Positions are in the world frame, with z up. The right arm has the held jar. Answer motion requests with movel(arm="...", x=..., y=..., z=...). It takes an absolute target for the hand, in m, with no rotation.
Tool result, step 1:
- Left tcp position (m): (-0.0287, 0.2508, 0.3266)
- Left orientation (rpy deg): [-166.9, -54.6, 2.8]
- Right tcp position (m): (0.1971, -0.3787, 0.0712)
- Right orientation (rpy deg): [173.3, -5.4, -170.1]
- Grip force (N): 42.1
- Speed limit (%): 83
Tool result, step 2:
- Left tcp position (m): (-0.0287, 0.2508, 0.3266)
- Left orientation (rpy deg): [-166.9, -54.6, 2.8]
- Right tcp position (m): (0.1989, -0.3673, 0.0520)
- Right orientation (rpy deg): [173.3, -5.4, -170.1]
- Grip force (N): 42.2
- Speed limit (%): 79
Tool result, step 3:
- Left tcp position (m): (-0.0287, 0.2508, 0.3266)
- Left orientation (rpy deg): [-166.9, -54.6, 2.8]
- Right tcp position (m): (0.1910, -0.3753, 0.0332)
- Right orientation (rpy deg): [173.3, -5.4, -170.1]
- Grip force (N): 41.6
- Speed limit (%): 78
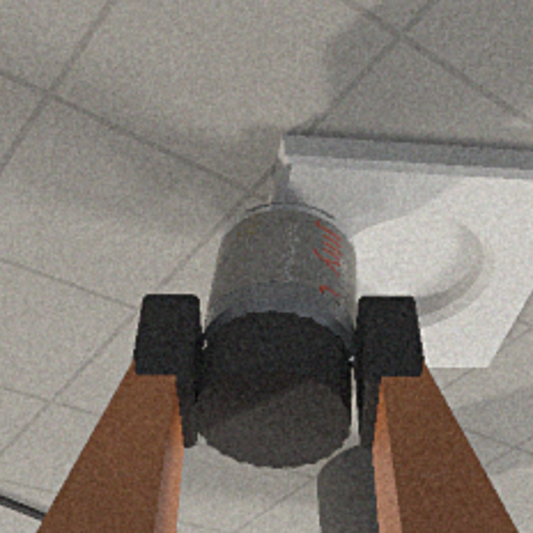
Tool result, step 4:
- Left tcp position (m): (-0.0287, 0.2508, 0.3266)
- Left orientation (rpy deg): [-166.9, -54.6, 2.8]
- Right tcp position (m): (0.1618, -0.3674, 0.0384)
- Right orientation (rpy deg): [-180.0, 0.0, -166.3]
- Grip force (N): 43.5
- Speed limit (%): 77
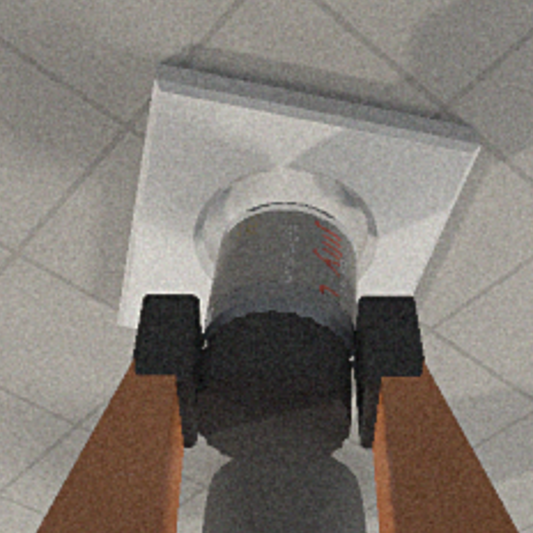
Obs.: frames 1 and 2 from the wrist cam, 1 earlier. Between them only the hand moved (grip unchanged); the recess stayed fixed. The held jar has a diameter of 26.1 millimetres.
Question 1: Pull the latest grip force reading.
43.5 N
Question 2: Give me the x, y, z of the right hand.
(0.1618, -0.3674, 0.0384)
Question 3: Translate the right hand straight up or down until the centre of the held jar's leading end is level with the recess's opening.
movel(arm="right", x=0.1618, y=-0.3674, z=0.0301)
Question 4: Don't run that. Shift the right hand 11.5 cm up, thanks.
movel(arm="right", x=0.1618, y=-0.3674, z=0.1534)
